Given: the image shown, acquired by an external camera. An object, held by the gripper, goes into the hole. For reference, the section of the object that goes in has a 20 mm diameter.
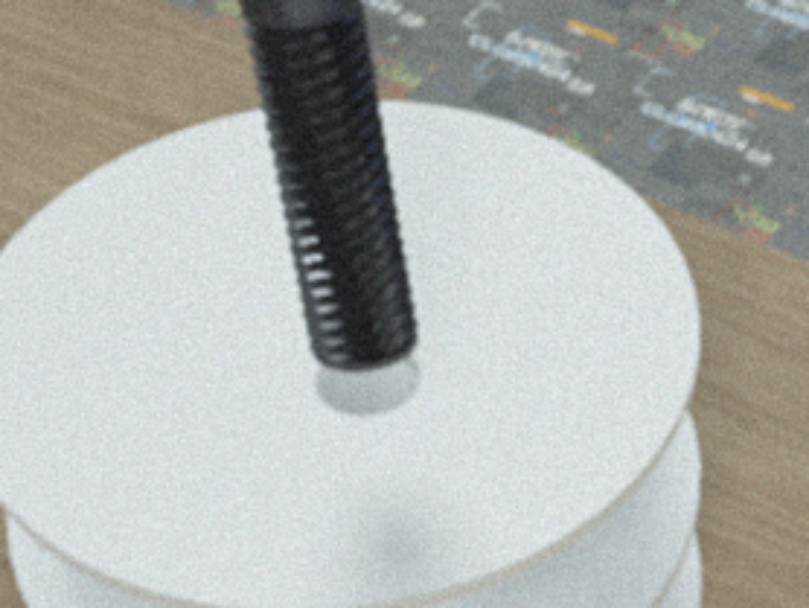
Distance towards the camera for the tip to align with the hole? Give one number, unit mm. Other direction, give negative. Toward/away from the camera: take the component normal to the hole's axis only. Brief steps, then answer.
Tip at (366, 347), hole at (367, 378)
Gap along the axis ≈ 25.9 mm
Pushed straight in, it lands at (382, 448)
Its miss has a component of 70.6 px towards the camera
Scale that way ≈ 3.76 px/mm
Offset = 70.6 / 3.76 = 18.8 mm
So: -18.8
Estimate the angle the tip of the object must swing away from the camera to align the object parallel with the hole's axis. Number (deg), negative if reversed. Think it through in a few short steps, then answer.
If it were straight, the object would be seen about 47° from end-on
It's seen about 61° from end-on
Its upper end leans 61 - 47 = 14° away from the camera, so its tip points towards the camera
So: 14
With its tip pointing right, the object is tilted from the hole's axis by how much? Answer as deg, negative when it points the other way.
1
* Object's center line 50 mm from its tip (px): (316, 81)
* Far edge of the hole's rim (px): (361, 342)
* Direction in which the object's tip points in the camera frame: [0.03, 0.80, 0.60]
